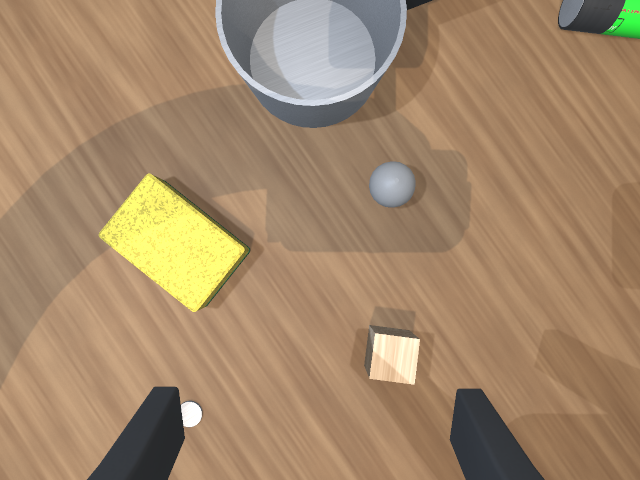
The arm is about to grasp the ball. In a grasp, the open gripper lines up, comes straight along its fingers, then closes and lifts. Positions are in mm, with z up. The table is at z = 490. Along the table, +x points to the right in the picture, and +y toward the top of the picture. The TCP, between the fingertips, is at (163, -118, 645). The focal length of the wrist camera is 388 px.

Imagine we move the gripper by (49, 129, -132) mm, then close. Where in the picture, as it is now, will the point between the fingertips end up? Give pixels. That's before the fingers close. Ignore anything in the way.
(388, 146)

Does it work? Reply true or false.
false

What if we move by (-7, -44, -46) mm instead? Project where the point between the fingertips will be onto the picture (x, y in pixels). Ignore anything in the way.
(302, 472)

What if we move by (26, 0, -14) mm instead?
(386, 399)

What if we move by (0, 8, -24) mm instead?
(317, 370)

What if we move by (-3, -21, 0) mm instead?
(308, 477)
